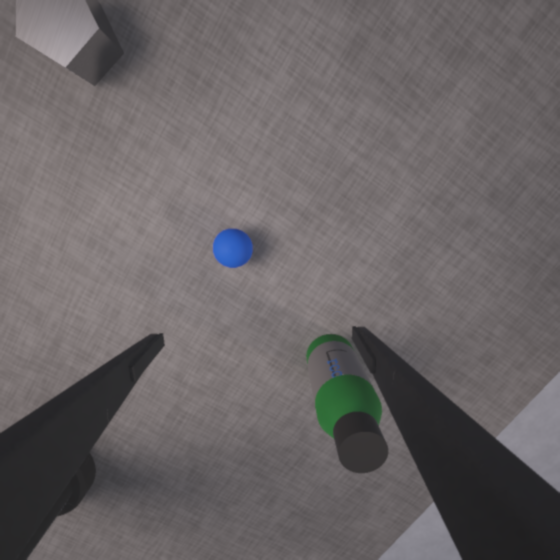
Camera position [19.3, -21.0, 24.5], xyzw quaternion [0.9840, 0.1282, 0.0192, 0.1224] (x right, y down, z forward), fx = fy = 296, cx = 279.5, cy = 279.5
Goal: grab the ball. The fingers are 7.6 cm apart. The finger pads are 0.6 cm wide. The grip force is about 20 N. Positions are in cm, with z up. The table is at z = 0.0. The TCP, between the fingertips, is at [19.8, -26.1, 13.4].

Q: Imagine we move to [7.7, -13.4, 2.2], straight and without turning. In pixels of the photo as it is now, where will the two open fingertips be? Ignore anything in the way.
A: [74, 40] and [193, 36]

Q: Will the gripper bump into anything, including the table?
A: Yes.

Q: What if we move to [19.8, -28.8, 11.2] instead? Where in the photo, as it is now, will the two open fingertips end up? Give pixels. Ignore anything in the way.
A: [172, 366] and [324, 361]

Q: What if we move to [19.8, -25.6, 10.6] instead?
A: [186, 304] and [341, 299]

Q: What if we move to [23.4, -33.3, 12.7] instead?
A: [218, 478] and [372, 473]

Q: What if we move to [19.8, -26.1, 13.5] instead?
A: [163, 340] and [352, 333]

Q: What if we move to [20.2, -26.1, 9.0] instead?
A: [201, 305] and [339, 301]

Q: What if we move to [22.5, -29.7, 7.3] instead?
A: [232, 357] and [351, 352]

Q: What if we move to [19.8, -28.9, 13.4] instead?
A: [154, 396] and [331, 390]
